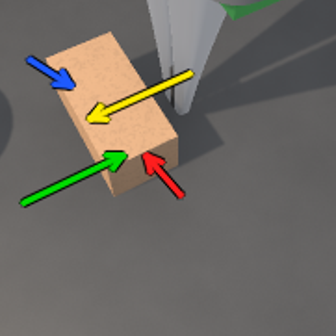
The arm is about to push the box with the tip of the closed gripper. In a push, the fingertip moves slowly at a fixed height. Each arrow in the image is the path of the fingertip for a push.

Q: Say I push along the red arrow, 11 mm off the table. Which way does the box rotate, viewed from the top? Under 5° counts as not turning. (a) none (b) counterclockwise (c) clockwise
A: a
